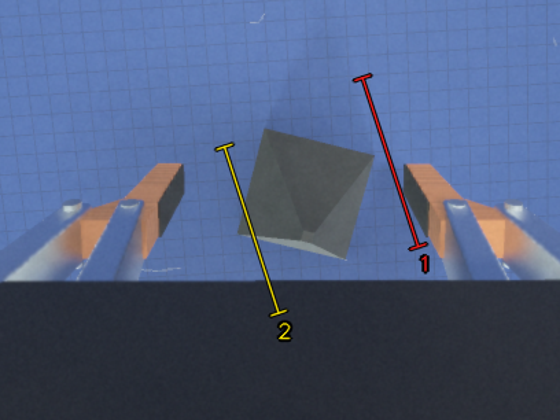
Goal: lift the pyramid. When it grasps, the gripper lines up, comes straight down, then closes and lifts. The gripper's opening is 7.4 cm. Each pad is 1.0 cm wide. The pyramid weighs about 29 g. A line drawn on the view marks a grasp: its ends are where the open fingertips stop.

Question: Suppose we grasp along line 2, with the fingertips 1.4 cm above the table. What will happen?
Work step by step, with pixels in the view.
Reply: Open fingertips: (224, 146) and (278, 313)
Way in: clear.
The fingers overlap it by 0.3 cm from their tips.
They meet a corner or a slope.
That's too steep for friction to hold.
Answer: It slips out of the fingers as they lift.
